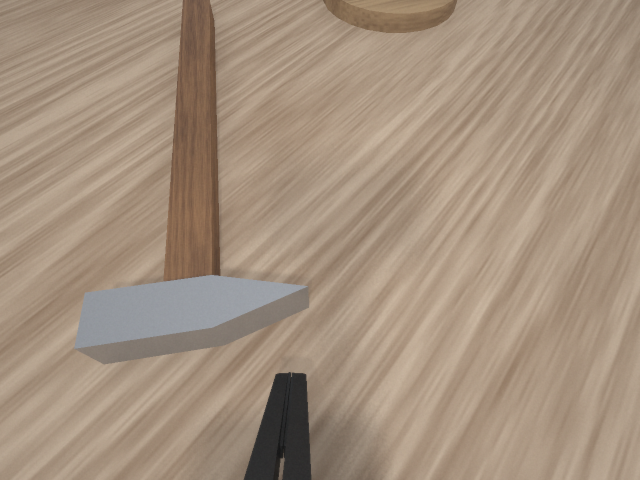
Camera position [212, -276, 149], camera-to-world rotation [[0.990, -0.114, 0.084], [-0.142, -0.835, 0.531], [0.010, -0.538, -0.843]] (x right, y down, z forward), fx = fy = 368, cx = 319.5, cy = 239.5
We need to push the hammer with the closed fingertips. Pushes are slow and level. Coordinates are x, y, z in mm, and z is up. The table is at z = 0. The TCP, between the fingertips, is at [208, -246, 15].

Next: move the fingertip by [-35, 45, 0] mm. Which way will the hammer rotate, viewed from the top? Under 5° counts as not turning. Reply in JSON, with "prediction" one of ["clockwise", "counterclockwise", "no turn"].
{"prediction": "no turn"}

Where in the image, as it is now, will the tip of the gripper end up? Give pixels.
[193, 275]

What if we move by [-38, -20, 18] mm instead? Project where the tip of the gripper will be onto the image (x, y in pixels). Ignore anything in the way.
[155, 461]

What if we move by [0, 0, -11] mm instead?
[292, 384]

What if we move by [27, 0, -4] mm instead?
[367, 368]

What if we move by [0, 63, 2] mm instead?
[276, 226]
